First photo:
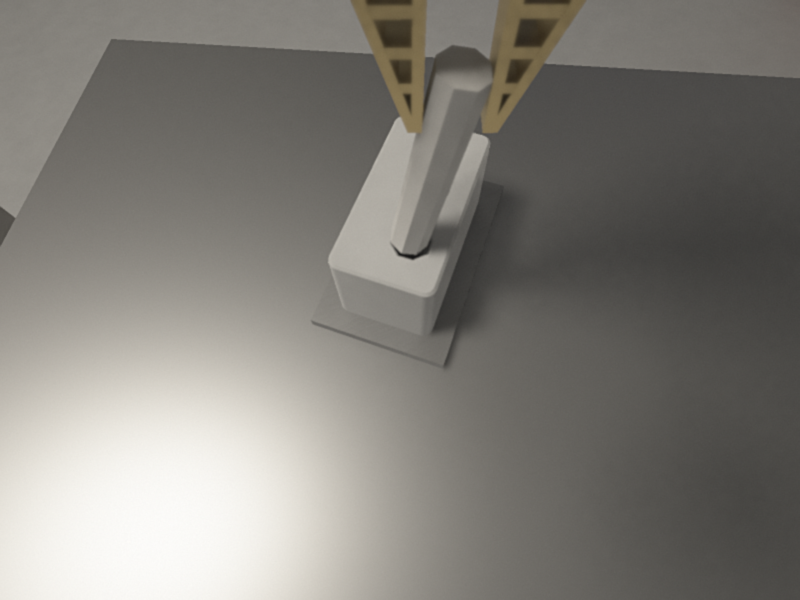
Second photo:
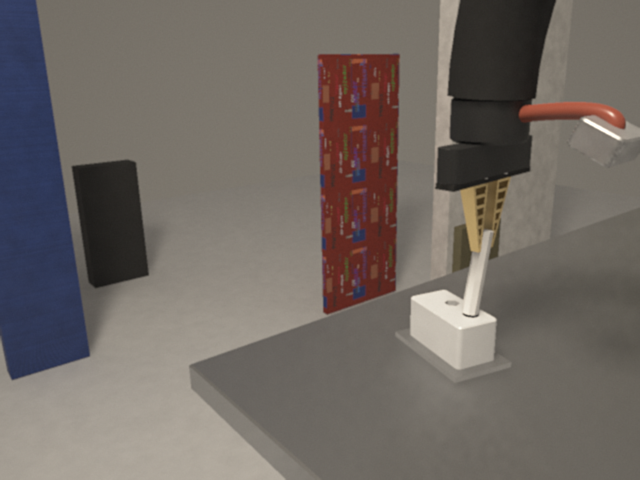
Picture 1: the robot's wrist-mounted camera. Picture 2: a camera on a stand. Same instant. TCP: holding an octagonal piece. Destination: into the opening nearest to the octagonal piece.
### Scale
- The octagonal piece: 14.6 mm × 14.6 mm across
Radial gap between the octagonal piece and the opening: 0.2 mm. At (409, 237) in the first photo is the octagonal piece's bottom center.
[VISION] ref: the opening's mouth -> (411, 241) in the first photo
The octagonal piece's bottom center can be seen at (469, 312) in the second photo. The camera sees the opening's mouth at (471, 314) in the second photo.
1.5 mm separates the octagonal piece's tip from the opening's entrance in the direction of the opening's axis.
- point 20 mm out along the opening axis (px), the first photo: (411, 213)
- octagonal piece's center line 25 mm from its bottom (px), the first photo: (420, 202)
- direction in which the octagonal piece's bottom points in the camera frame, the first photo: [-0.15, 0.38, 0.91]
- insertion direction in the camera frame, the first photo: [0.02, 0.42, 0.91]
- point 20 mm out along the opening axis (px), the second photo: (472, 295)
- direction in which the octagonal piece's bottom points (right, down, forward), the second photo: [-0.13, 0.97, 0.19]
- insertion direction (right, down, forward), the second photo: [0.02, 0.96, 0.28]
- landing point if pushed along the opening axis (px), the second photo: (469, 314)
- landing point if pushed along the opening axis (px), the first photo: (409, 239)
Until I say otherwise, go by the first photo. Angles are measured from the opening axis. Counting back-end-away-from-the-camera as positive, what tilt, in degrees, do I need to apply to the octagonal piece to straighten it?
2.1 degrees
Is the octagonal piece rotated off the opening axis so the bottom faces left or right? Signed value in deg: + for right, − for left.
-9.7
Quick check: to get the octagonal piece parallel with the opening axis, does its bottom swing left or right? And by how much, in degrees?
9.7 degrees right
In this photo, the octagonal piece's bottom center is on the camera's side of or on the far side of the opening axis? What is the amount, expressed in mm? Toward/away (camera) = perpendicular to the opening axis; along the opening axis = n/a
1 mm to the far side
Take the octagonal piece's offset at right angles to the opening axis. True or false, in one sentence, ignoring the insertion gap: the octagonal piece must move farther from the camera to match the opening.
False, it must not move farther from the camera.
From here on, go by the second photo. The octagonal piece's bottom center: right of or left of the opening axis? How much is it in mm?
1 mm left
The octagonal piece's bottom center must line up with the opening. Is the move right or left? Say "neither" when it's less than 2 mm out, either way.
neither
